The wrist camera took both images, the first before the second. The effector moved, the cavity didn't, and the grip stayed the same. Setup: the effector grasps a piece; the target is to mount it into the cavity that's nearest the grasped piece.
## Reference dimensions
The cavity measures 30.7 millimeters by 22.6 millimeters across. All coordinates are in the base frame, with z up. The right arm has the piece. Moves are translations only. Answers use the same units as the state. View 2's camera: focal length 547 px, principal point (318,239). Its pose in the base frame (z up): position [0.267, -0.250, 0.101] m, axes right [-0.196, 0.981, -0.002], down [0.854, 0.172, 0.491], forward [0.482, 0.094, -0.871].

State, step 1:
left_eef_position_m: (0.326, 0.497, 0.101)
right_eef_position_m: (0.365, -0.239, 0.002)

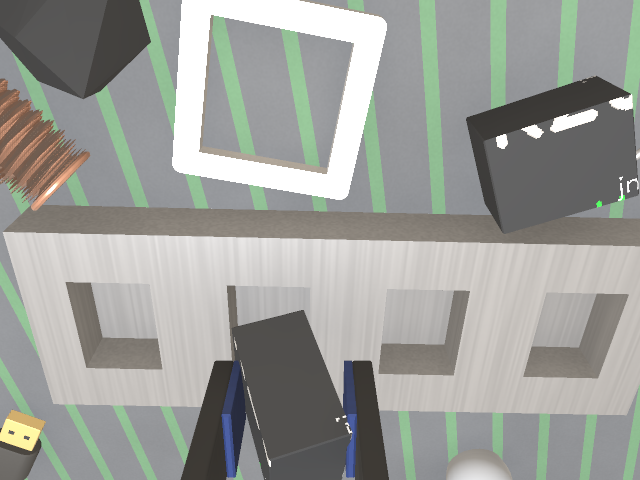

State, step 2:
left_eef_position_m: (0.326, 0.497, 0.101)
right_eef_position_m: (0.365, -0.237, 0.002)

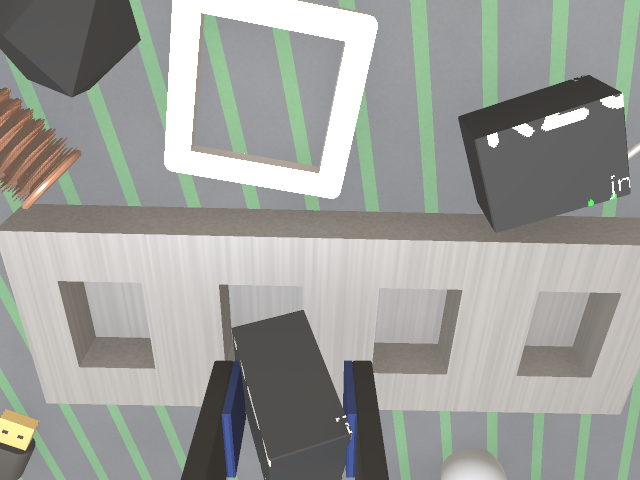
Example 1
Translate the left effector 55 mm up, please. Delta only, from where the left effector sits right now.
(0.000, 0.000, 0.055)
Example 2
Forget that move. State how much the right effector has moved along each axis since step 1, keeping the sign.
(0.000, 0.002, 0.000)
